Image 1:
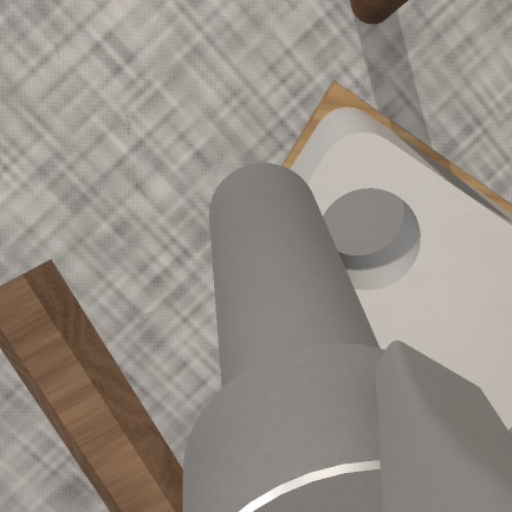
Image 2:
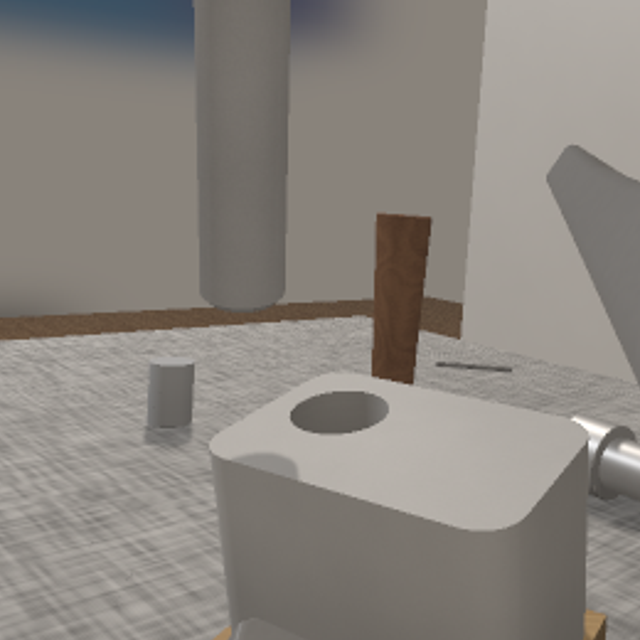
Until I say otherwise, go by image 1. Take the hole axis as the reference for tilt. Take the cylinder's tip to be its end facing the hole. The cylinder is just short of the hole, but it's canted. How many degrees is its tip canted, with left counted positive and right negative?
+6°
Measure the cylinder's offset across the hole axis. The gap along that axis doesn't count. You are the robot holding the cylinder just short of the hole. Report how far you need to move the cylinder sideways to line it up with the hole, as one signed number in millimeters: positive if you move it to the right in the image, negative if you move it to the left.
+24 mm
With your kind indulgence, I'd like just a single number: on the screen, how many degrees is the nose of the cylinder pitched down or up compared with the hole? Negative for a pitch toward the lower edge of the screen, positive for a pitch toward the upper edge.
+7°
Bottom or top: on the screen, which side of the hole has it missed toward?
top
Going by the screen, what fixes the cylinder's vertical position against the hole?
Bring it lower
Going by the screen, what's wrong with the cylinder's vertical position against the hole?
It's high
